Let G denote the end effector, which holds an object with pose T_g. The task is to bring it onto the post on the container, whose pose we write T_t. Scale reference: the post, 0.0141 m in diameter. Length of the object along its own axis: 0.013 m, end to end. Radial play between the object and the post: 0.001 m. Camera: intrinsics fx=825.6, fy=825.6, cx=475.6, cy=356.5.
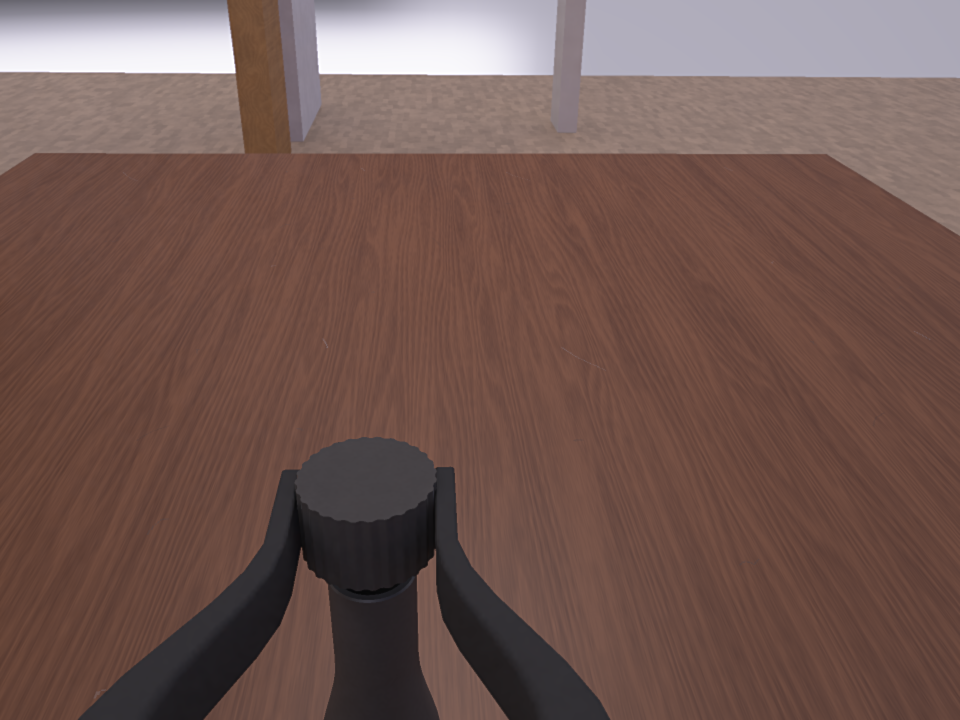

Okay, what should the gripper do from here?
It's lined up and straight, so push it straight on.

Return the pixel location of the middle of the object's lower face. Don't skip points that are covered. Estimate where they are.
(370, 542)

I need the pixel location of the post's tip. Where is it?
(371, 568)

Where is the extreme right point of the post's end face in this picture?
(416, 564)

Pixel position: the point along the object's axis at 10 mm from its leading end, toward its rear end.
(367, 490)

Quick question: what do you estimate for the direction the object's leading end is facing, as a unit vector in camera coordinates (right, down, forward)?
[-0.02, 0.88, 0.48]

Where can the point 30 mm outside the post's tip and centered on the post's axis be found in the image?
(362, 406)

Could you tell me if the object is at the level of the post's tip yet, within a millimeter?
no

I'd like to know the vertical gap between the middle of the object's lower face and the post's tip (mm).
5 mm

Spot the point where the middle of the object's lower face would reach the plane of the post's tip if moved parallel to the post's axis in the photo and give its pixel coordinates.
(371, 568)

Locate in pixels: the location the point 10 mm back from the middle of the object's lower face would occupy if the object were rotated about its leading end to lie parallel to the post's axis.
(367, 490)
